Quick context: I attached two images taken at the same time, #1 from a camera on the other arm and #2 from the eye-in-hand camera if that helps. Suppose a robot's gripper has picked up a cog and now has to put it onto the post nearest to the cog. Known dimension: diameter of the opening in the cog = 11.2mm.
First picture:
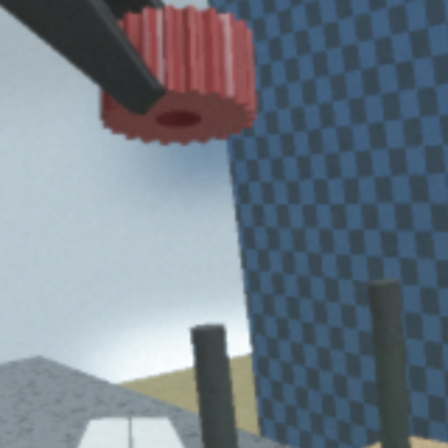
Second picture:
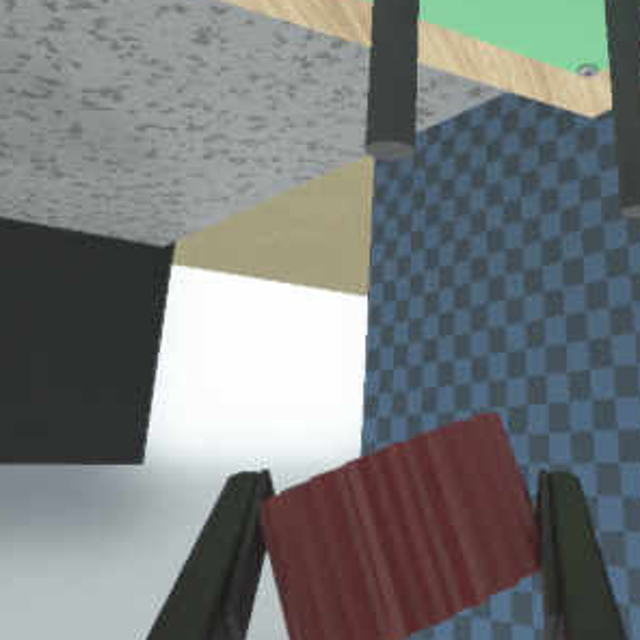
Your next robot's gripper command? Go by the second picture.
Swing the cog's tail end 20° left and 3° to the far side, pivoting on its leading end. Move the cog 1.2 mm to the far side. Then guide it straight on.

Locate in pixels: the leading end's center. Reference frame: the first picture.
(178, 119)

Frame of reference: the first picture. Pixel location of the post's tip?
(207, 326)

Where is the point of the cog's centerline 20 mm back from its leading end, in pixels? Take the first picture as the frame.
(176, 43)

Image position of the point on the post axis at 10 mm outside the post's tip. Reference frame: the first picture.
(202, 285)

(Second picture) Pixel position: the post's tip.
(390, 150)

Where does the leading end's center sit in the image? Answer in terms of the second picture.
(382, 458)

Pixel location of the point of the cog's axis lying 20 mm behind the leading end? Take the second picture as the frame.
(426, 602)

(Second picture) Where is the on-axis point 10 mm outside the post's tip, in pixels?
(388, 205)

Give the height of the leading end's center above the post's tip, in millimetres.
49.9 mm

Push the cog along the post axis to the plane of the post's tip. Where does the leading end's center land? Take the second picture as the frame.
(393, 148)

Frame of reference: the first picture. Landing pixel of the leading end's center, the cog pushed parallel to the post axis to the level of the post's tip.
(203, 326)

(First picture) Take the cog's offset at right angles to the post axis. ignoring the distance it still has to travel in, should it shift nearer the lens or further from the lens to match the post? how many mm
nearer the lens, 1.0 mm

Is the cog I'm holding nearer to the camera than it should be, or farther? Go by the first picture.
It's farther than it should be.

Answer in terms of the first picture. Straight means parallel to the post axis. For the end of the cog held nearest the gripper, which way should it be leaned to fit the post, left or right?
left

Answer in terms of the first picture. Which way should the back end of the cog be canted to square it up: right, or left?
It should be canted left.
